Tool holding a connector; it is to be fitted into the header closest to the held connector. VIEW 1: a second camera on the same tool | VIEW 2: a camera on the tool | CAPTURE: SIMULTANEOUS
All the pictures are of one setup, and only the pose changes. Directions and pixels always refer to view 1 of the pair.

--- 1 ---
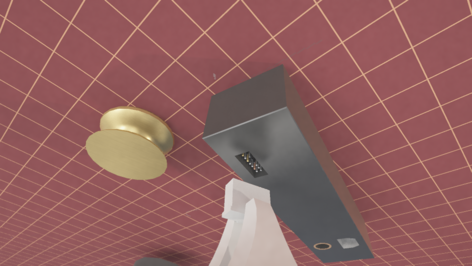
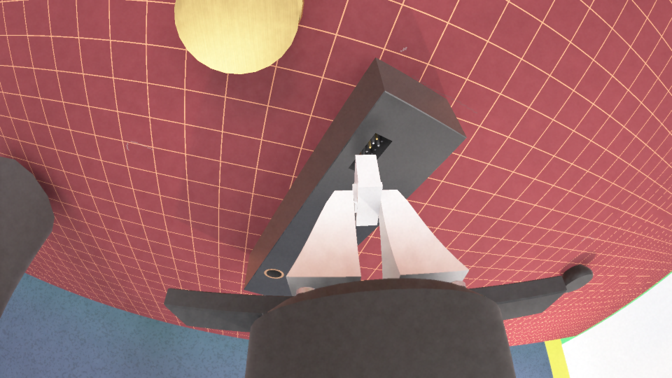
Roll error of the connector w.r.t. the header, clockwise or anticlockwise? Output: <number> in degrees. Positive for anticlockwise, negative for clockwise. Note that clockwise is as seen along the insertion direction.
30
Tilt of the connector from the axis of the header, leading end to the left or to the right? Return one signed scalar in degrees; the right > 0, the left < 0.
-3
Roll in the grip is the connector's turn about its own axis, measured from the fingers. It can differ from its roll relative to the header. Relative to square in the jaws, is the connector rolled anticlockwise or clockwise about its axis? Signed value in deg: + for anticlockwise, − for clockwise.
0
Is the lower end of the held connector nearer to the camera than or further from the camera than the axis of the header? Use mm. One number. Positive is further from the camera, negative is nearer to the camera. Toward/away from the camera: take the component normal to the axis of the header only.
2.6
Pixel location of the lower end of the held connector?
(247, 187)
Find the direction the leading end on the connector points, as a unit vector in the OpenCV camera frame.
[0.03, -0.72, 0.69]
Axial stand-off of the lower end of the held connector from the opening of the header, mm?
11.4 mm

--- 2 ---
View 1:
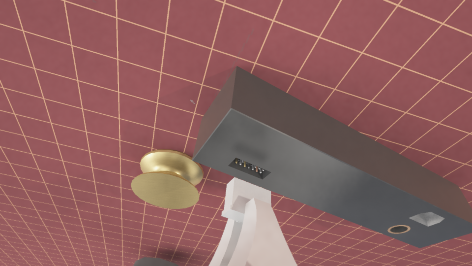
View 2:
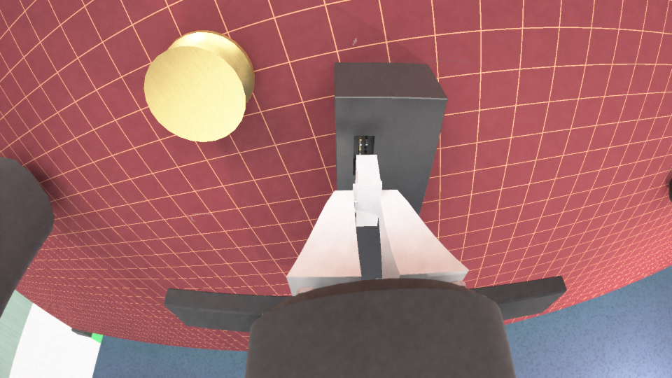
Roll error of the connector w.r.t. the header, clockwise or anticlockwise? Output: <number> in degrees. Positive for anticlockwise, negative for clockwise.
0
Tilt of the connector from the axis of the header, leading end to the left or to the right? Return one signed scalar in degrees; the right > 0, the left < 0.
0
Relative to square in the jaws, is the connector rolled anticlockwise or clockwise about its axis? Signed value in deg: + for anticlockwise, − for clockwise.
0
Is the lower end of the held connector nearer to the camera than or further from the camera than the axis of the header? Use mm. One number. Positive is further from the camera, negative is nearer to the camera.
0.0
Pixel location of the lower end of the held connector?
(249, 187)
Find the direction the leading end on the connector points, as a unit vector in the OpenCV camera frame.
[0.08, -0.72, 0.69]
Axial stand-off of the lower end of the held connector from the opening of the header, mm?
10.9 mm

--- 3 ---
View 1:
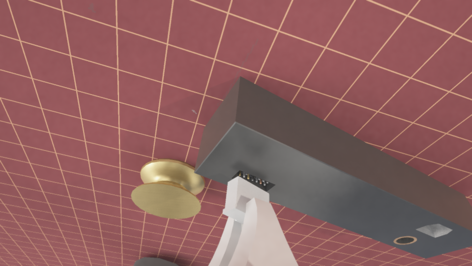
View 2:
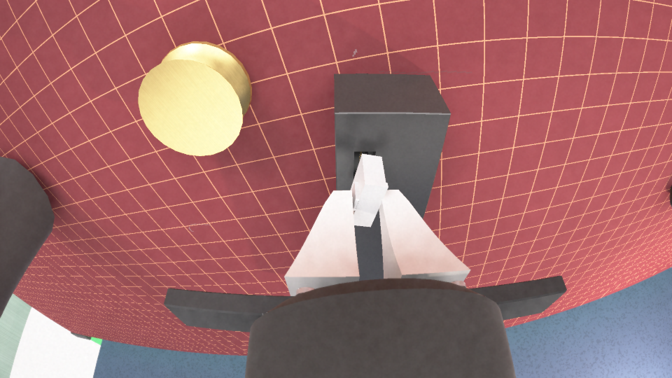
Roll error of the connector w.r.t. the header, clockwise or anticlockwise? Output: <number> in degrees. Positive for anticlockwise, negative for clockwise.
-12
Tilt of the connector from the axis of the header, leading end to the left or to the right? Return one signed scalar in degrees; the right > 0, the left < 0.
0
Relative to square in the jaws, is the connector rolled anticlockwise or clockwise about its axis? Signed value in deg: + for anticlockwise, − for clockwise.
-12
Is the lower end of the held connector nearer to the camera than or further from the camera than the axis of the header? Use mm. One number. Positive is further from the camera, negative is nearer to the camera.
-1.3
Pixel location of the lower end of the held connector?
(248, 187)
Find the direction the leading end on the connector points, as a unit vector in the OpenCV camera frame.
[0.08, -0.72, 0.69]
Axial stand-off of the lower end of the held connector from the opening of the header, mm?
4.4 mm
